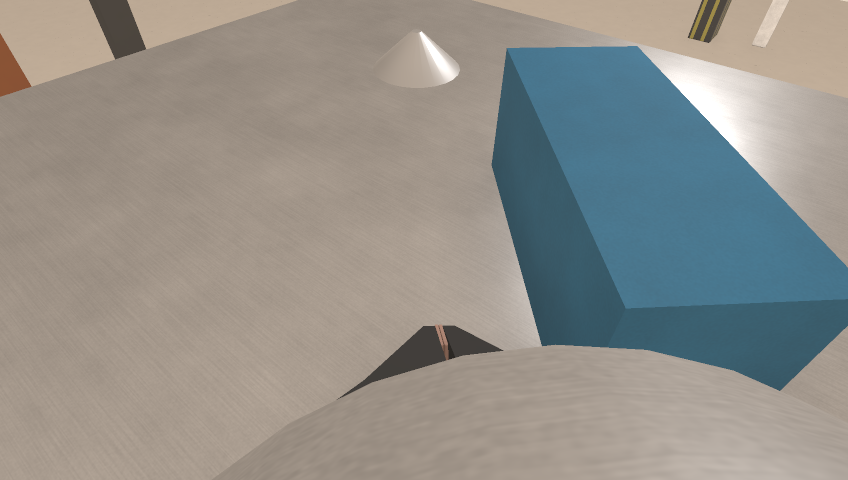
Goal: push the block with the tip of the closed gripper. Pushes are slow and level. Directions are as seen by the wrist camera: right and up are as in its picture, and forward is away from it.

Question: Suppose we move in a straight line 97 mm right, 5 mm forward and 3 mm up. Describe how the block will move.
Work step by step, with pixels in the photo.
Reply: The push goes from [438, 345] to [724, 332].
In the photo, it goes mostly right.
The center of mass is at [607, 205]. Projected to the push's height, it's at [592, 249].
The push's line passes below the center of mass.
Pushing right, below the center of mass, turns it counterclockwise.
Answer: It slides, and turns counterclockwise by about 45° (seen from above).

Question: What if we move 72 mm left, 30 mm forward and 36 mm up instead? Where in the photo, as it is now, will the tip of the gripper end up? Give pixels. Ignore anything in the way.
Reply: [251, 236]
